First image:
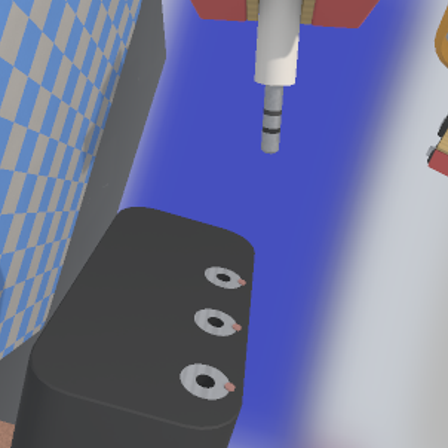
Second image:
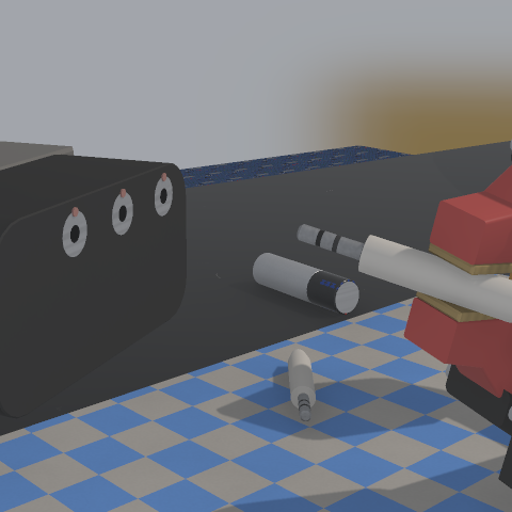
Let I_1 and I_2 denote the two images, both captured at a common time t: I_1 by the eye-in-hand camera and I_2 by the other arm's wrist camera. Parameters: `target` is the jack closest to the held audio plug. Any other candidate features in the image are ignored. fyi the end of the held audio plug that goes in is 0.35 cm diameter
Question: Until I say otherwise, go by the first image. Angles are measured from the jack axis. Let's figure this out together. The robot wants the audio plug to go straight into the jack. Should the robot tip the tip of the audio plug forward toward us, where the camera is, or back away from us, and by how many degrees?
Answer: Forward toward us, 2 degrees.

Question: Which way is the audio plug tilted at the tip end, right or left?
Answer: Right

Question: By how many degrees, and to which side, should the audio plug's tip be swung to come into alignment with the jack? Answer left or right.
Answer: 13 degrees, left

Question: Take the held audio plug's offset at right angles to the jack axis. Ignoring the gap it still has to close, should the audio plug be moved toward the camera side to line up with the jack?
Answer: No
